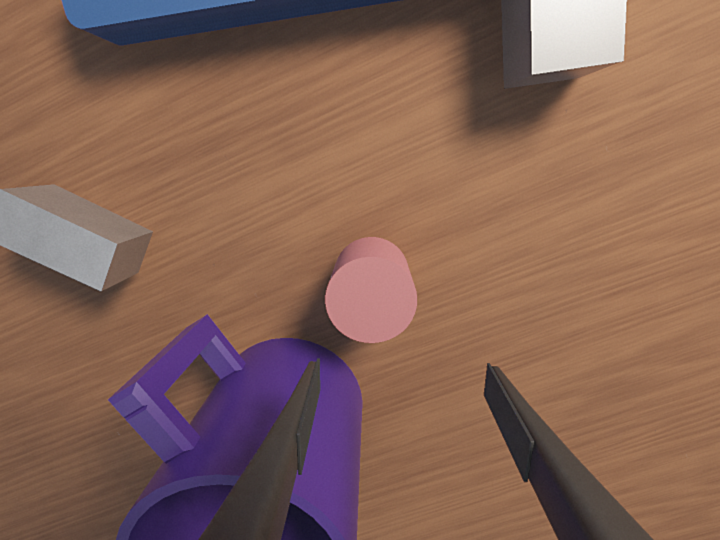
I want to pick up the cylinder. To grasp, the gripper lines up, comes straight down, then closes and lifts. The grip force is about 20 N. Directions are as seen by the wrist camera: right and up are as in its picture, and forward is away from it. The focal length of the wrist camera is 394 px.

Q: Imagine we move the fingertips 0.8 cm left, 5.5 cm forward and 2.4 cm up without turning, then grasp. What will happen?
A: It's held firmly, and lifts cleanly.
